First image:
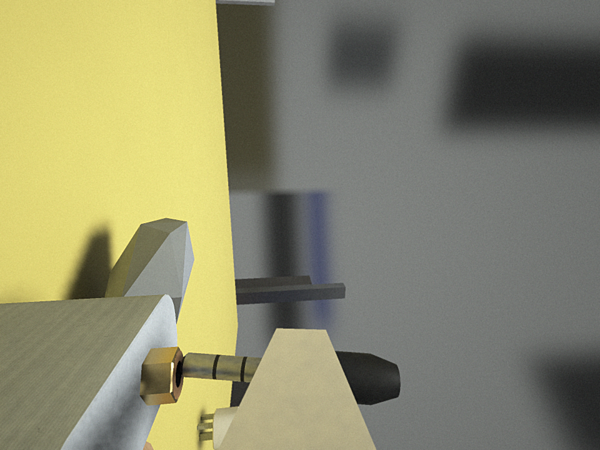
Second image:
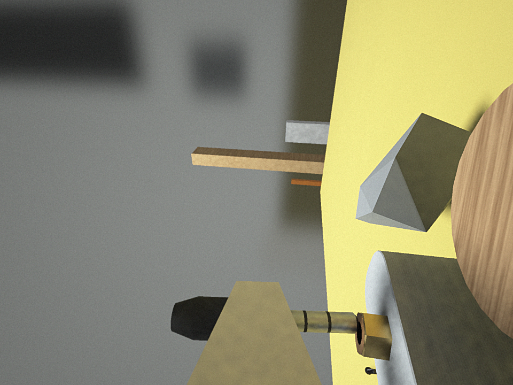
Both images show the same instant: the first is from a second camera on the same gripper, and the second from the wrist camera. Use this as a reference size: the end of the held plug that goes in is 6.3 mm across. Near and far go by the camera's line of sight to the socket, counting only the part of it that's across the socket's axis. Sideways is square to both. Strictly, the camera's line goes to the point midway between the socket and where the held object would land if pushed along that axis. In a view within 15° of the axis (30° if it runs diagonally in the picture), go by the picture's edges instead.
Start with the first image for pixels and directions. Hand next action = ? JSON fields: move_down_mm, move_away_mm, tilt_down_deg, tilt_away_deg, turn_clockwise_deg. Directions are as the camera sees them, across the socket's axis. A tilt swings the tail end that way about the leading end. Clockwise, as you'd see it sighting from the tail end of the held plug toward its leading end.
{"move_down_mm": 2.3, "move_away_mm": -2.5, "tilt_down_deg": -8, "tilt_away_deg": 5, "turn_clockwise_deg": 0}
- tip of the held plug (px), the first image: [183, 364]
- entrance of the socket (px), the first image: [178, 374]
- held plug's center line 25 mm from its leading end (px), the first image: [273, 371]
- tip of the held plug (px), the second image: [356, 322]
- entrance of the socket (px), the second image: [359, 333]
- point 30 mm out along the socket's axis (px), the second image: [264, 319]
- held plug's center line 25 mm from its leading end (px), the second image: [279, 320]
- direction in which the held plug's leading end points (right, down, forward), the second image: [1.00, 0.05, 0.03]
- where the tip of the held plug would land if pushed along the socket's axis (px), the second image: [357, 323]
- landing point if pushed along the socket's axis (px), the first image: [181, 364]
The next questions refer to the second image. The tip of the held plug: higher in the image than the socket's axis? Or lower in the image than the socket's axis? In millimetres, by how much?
2.8 mm higher
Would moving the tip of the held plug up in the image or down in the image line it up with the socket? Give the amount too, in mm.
2.8 mm down
